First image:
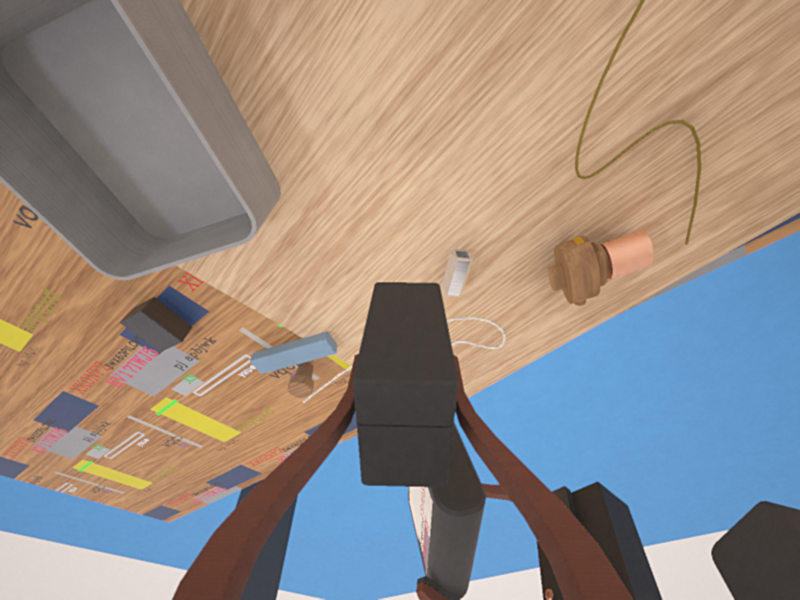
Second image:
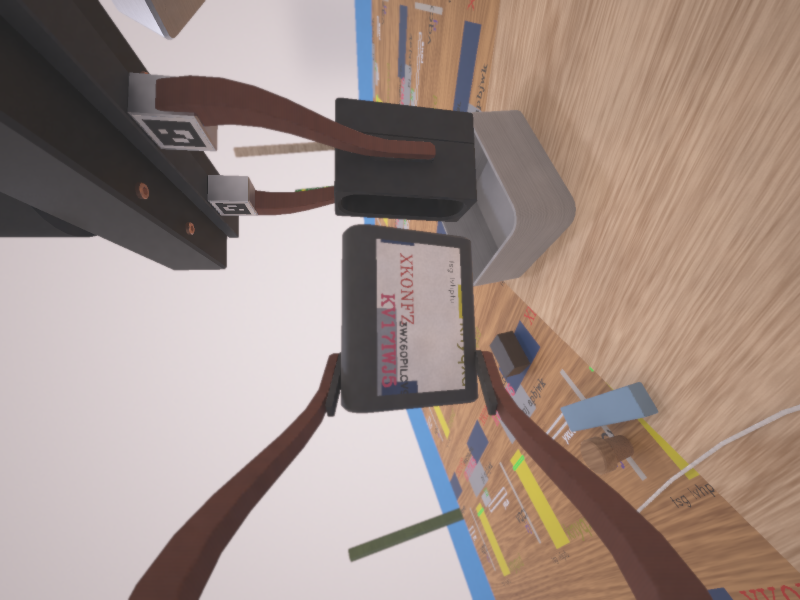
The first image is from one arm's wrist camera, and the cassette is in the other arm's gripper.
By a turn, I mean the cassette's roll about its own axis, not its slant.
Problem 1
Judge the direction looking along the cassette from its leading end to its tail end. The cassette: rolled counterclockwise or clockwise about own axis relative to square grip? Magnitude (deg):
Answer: counterclockwise, 25°
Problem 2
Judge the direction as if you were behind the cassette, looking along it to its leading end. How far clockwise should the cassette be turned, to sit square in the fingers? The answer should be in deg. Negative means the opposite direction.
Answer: -25
